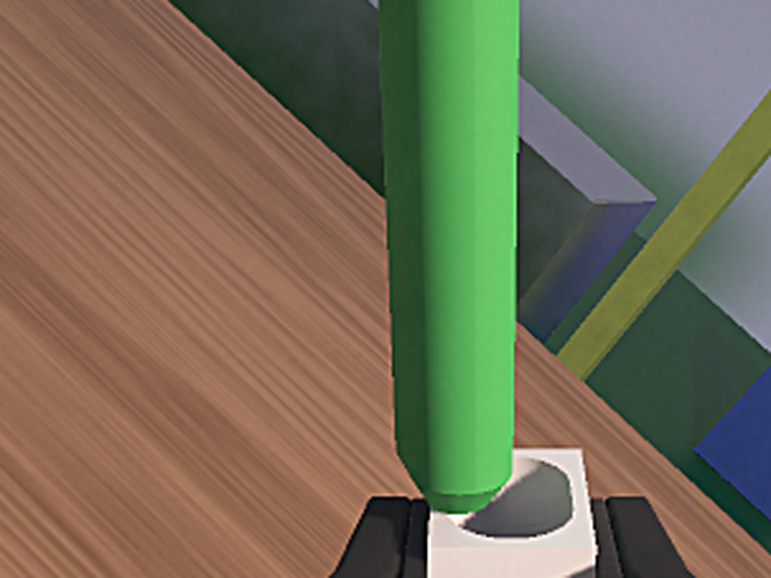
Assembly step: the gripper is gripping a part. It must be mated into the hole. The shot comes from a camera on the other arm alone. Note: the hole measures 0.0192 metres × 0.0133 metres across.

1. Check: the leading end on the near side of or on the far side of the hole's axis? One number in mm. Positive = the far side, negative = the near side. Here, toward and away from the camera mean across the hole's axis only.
0.2
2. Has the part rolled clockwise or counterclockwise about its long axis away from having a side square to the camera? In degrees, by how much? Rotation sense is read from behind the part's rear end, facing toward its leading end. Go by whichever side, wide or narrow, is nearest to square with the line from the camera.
16 deg counterclockwise
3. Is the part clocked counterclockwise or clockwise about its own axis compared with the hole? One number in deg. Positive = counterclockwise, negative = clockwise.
17
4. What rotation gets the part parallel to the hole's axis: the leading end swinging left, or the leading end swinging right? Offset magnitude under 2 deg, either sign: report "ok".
ok
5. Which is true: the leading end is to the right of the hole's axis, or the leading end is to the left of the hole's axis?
left
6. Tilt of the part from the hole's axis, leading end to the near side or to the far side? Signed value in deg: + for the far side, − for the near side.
0
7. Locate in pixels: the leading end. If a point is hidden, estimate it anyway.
(453, 492)
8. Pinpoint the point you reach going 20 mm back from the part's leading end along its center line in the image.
(450, 312)
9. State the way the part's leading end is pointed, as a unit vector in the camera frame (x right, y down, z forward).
[0.00, 0.86, 0.51]
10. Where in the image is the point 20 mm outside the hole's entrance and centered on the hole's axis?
(511, 314)
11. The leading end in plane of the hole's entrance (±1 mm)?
yes
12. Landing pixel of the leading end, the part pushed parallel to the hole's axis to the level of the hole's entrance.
(453, 494)
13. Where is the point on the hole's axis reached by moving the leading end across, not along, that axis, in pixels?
(509, 493)
